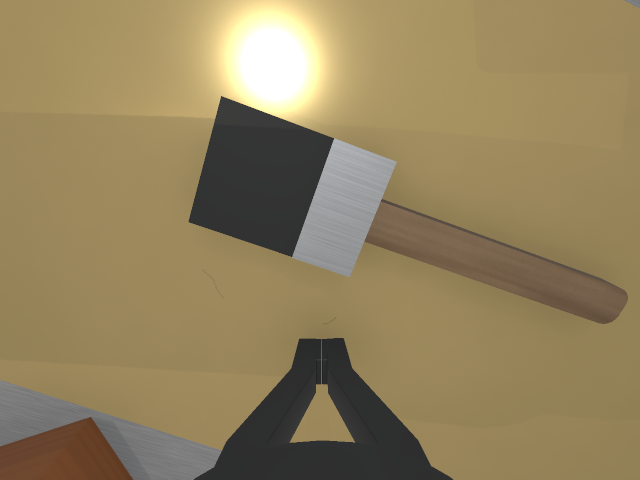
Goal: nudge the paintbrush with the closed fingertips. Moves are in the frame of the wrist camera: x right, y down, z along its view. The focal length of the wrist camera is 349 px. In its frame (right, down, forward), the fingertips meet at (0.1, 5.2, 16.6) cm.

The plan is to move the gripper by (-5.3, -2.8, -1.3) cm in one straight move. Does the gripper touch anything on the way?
No.

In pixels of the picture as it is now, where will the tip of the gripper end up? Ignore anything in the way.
(200, 295)
